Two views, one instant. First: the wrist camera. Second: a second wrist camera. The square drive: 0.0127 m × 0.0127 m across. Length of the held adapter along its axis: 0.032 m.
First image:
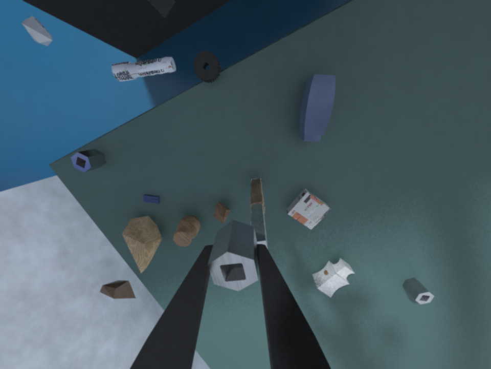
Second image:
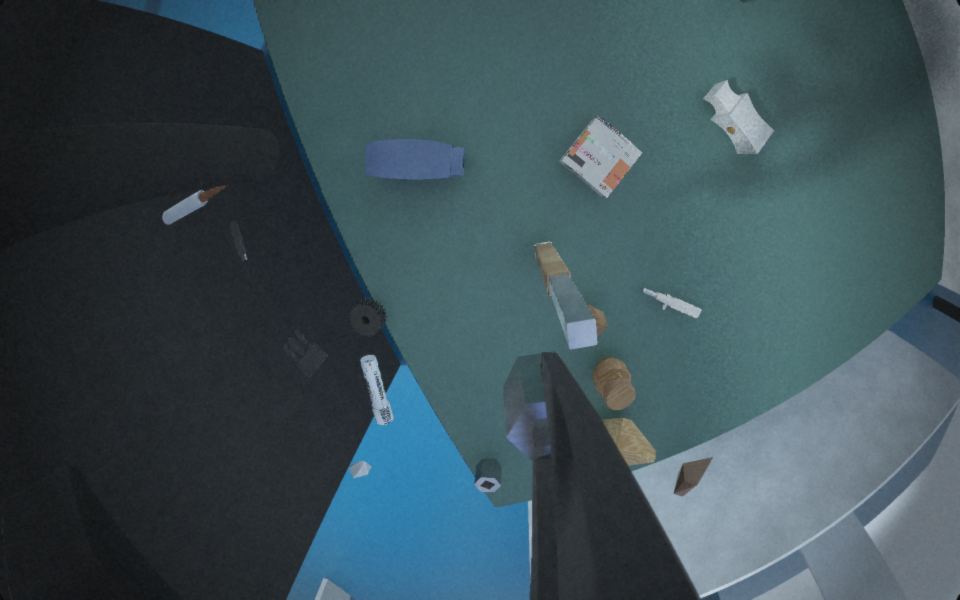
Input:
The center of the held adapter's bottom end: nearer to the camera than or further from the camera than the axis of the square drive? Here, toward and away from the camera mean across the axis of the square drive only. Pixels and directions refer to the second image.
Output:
Further
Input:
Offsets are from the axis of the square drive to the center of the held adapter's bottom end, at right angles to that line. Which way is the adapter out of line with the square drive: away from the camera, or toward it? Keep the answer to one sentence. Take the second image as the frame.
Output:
It is out of line away from the camera.
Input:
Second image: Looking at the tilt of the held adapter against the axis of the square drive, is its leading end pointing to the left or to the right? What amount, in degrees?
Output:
3 deg left
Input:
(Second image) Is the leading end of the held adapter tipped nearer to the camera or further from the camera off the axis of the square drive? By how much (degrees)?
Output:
1 deg nearer
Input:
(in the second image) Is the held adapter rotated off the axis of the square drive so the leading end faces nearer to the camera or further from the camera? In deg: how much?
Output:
1 deg nearer
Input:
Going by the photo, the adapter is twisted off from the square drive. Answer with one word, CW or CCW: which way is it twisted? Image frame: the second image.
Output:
CW
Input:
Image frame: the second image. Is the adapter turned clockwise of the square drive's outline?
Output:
Yes.
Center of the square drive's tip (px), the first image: [259, 248]
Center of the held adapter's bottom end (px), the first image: [237, 237]
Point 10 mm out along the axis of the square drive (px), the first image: [259, 256]
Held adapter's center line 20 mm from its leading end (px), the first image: [235, 257]
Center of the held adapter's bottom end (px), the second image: [539, 381]
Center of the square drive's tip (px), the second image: [582, 334]
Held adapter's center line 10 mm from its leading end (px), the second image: [542, 395]
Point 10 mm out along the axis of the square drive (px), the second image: [587, 345]
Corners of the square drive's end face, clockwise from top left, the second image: [566, 323], [595, 318], [597, 344], [569, 349]
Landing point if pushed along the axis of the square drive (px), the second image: [537, 366]
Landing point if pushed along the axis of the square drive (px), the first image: [238, 228]
